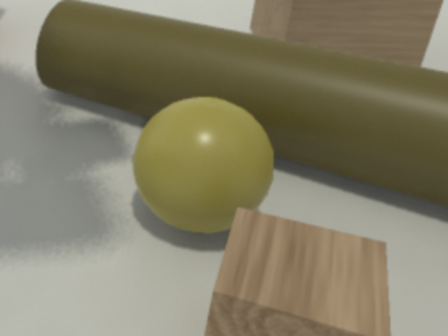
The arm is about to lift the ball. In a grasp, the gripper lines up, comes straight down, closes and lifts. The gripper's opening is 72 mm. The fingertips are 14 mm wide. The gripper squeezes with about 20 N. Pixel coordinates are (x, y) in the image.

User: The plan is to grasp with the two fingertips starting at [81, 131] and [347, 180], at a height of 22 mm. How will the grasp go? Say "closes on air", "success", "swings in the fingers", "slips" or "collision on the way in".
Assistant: success
